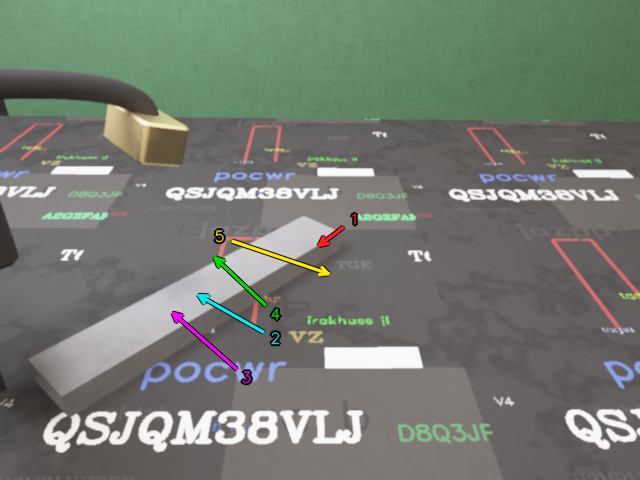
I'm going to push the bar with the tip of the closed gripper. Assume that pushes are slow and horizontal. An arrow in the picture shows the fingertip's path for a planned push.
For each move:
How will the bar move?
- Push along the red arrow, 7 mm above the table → It slides along with almost no turn.
